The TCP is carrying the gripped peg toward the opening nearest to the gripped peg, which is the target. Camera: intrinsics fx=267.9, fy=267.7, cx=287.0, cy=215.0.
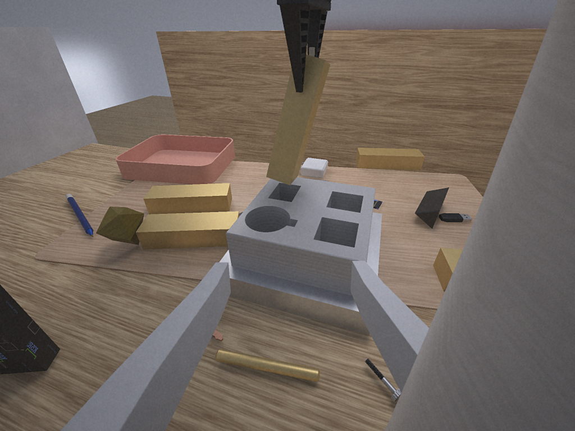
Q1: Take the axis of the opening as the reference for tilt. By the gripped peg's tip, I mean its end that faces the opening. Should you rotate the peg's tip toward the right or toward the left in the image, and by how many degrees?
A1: Toward the right, 15°
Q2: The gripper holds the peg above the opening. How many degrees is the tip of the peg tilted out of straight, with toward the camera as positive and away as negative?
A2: +7°
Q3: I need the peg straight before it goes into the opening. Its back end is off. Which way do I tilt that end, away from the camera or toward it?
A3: Toward the camera.
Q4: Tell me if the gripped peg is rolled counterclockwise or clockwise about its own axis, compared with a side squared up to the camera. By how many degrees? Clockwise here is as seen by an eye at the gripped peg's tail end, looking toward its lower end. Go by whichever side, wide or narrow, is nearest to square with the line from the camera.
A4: clockwise, 11°
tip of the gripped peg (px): (282, 176)
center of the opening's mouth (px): (285, 191)
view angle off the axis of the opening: 60°
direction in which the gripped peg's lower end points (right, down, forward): [-0.25, 0.86, 0.45]
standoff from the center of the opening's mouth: 17.5 mm
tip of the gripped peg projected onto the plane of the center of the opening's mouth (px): (283, 190)
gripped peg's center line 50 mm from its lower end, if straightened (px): (281, 129)
